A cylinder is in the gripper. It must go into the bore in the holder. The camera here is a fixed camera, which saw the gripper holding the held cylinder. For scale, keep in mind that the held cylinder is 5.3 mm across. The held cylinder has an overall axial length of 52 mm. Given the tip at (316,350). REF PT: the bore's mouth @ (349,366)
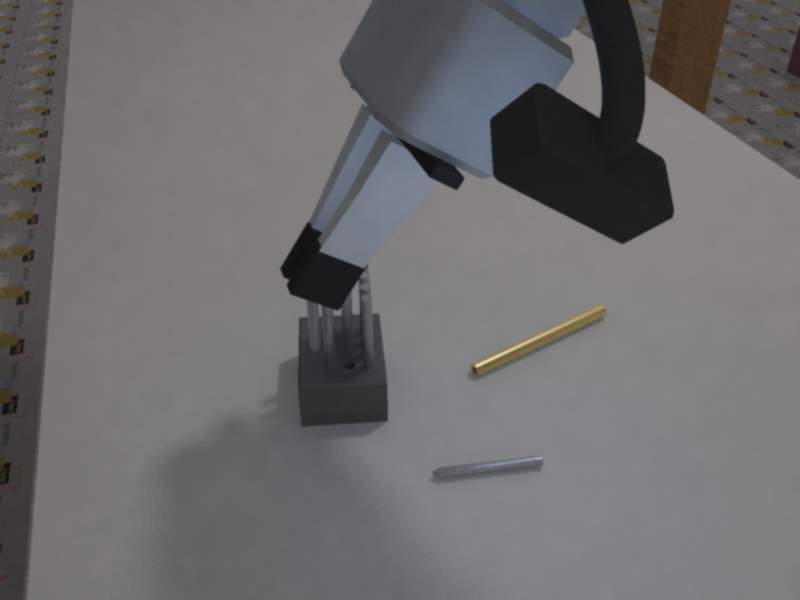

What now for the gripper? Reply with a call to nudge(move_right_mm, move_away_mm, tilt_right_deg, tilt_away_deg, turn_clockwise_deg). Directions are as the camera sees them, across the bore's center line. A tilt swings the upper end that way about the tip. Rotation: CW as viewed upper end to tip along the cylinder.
nudge(15.8, 5.8, 0, 0, 0)
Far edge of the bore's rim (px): (349,362)
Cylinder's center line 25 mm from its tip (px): (312,309)
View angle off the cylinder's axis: 51 deg
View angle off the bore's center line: 49 deg
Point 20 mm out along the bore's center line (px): (348,334)
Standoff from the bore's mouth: 0.0159 m
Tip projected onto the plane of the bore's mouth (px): (318,375)
